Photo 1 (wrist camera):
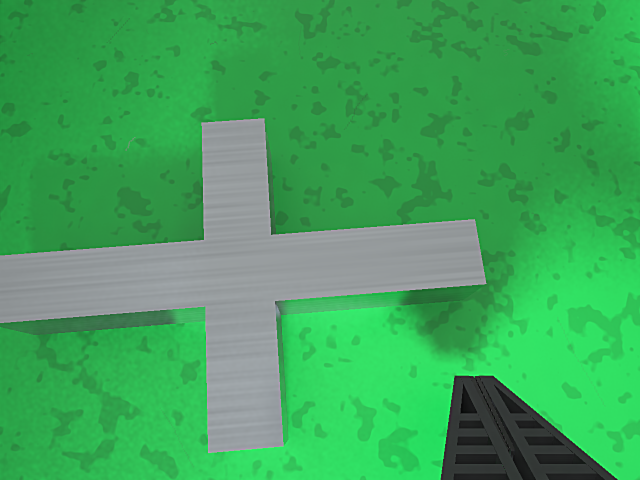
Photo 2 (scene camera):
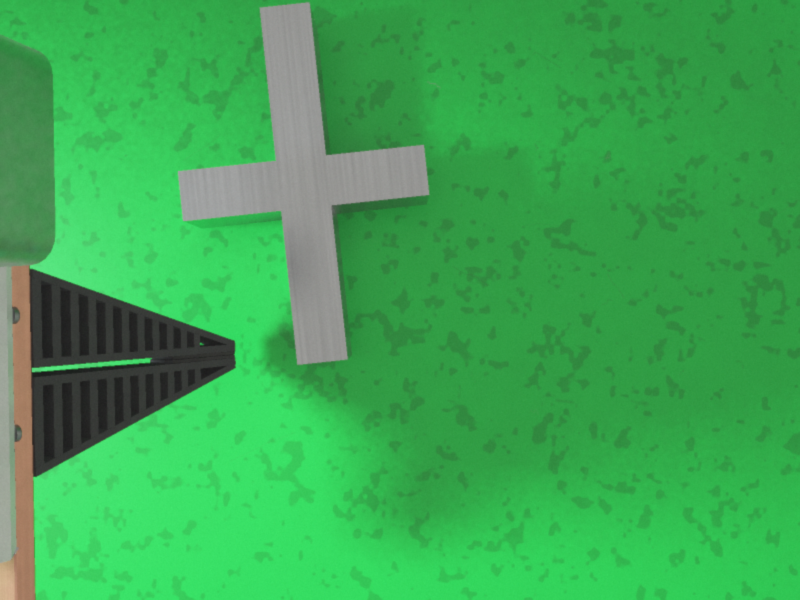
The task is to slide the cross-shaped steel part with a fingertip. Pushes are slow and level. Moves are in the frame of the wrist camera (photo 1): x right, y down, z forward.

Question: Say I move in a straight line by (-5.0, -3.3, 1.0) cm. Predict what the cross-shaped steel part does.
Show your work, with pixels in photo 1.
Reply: The push goes from (471, 396) to (294, 276).
In photo 1, it goes mostly left.
The center of mass is at (244, 279).
The push's line passes above the center of mass.
Pushing left, above the center of mass, turns it counterclockwise.
Answer: It slides, and turns counterclockwise by about 5° (seen from above).

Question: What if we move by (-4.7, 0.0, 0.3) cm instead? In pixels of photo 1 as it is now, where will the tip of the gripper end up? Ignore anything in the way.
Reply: (304, 392)
